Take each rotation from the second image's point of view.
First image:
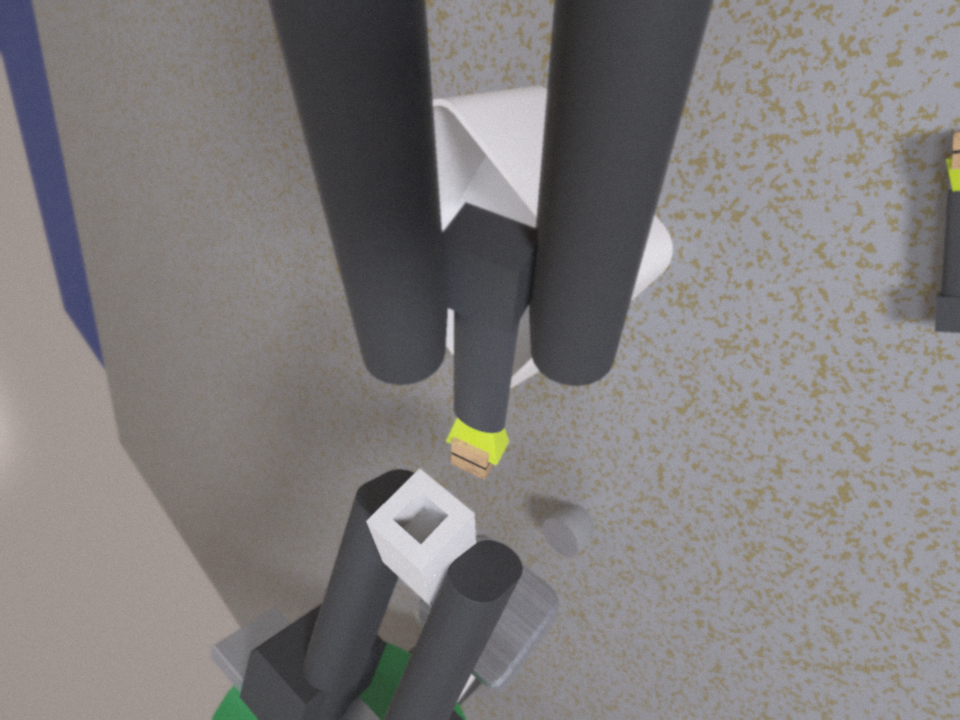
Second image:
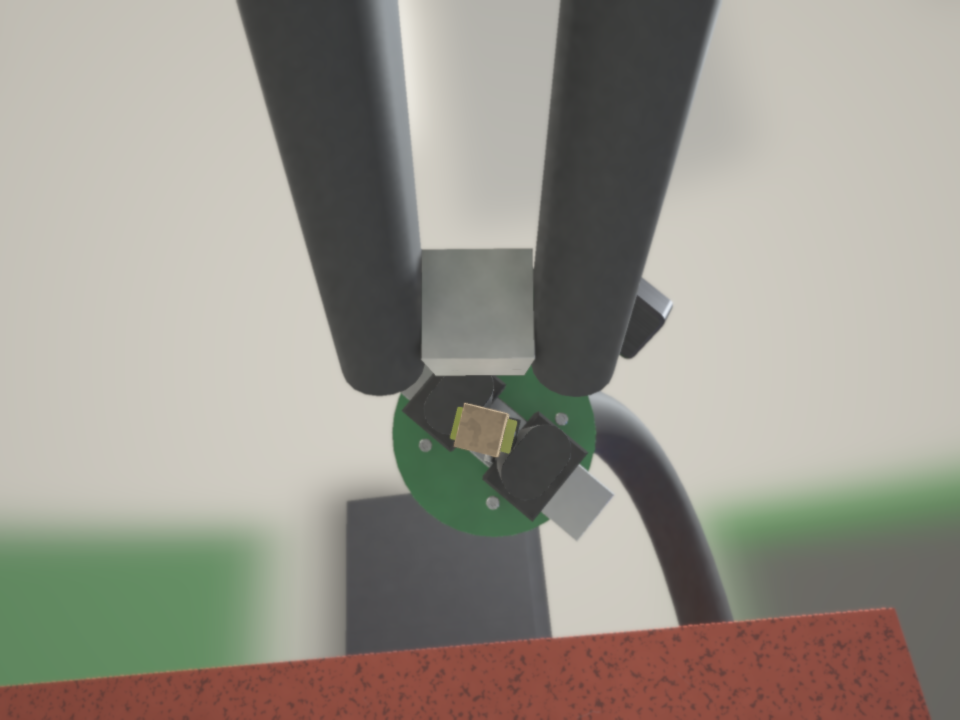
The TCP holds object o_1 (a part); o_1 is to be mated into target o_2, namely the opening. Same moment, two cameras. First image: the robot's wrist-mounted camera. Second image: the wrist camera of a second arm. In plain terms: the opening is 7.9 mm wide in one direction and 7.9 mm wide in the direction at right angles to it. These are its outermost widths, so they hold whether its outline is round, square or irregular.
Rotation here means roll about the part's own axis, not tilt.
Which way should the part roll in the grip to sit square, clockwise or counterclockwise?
Clockwise
